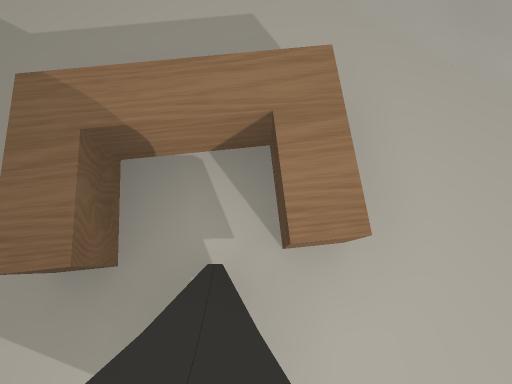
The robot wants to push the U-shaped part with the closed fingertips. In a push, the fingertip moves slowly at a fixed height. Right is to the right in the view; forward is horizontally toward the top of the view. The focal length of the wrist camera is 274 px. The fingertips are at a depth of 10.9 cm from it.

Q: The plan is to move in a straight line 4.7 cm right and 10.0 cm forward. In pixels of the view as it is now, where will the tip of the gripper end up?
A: [319, 62]

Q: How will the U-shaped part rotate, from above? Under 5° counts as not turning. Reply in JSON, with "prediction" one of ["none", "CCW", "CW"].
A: {"prediction": "CCW"}
